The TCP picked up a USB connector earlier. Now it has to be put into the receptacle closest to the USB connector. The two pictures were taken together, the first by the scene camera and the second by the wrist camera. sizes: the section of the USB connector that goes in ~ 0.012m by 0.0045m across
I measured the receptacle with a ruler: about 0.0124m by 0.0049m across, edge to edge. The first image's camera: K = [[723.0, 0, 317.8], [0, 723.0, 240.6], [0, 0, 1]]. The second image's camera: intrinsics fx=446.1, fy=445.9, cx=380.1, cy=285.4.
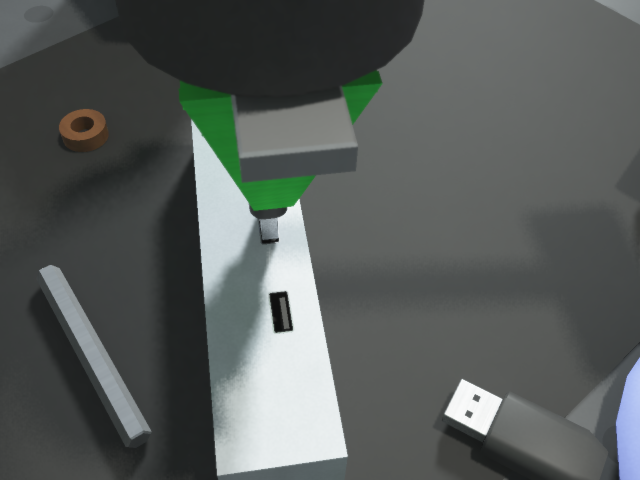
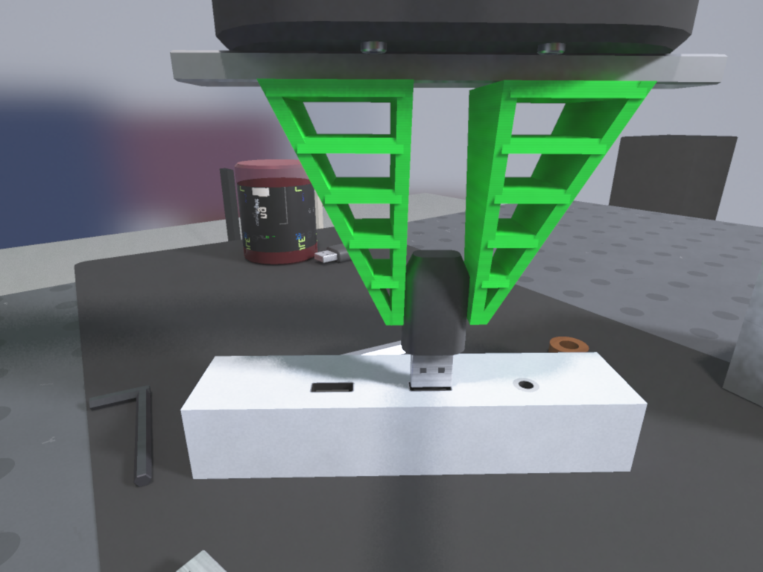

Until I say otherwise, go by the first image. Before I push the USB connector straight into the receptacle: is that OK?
Yes. It's lined up and straight, so push it straight in.
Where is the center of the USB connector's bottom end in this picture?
(268, 223)
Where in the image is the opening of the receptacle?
(268, 225)
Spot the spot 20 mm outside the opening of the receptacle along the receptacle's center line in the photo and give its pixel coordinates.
(265, 177)
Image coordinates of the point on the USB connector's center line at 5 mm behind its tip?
(267, 211)
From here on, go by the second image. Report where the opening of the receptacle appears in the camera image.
(429, 386)
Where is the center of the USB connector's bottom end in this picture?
(430, 383)
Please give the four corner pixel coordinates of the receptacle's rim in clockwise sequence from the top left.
(408, 381), (448, 381), (451, 390), (409, 391)
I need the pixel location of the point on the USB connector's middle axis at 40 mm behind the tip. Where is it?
(436, 254)
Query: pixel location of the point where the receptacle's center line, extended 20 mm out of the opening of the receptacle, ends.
(432, 325)
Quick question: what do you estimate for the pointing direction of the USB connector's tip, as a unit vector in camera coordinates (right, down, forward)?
[0.00, 0.94, 0.35]
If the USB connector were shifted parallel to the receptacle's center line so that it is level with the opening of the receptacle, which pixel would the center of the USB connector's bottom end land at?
(430, 386)
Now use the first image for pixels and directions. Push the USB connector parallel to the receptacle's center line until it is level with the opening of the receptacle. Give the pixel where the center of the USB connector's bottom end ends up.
(268, 225)
